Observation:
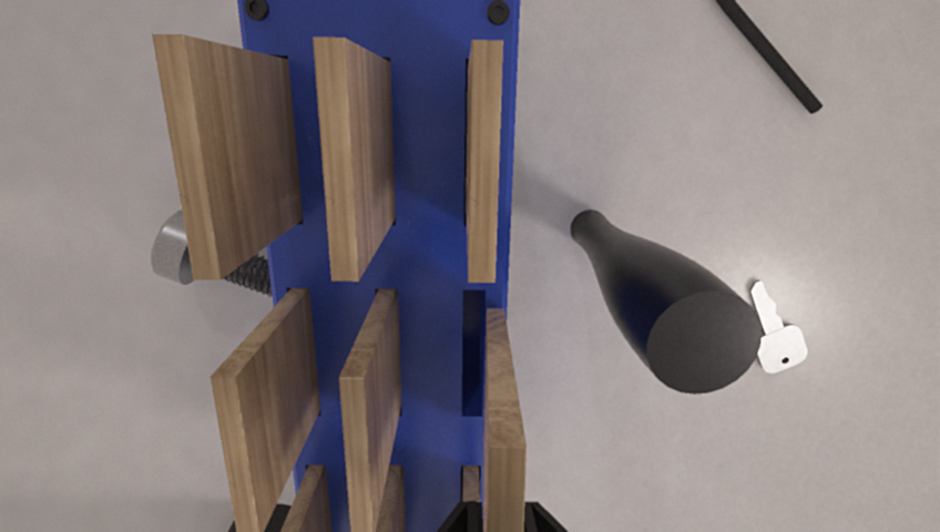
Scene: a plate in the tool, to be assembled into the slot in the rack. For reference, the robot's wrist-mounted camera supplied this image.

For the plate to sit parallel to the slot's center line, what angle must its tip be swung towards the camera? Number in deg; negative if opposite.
+10

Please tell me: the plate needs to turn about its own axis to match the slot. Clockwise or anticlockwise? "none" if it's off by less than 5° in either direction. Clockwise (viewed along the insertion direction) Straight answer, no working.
none

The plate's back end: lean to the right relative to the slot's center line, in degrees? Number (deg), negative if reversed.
-2

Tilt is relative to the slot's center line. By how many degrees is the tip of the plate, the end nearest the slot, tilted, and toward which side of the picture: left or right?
2° to the right

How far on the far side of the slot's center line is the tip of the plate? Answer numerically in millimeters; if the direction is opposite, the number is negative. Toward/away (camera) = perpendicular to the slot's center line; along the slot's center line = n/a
+4.6
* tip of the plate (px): (493, 376)
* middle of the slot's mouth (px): (473, 356)
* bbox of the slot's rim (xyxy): [461, 289, 485, 416]
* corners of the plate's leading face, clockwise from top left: (486, 308), (504, 308), (500, 442), (483, 441)
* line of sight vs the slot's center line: 29°
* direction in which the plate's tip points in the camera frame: [0.03, -0.15, 0.99]
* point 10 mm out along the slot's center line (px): (473, 373)
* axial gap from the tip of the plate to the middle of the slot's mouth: 5.0 mm
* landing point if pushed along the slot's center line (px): (492, 368)
